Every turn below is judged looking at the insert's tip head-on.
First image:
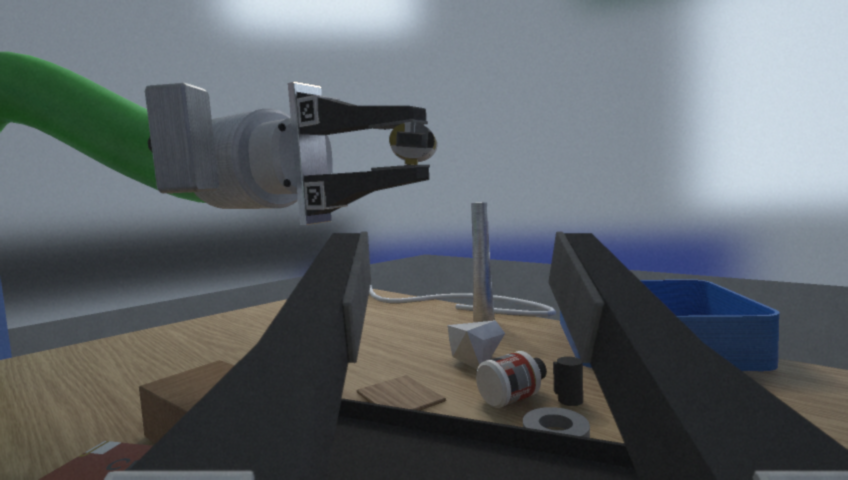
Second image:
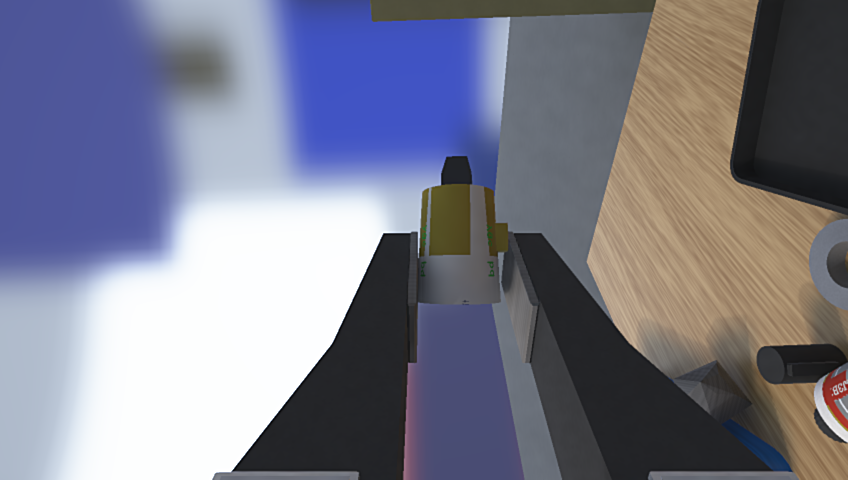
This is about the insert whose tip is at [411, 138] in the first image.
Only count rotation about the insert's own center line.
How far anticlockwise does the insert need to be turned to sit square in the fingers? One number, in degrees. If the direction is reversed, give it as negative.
6.9

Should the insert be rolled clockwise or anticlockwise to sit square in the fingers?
Anticlockwise
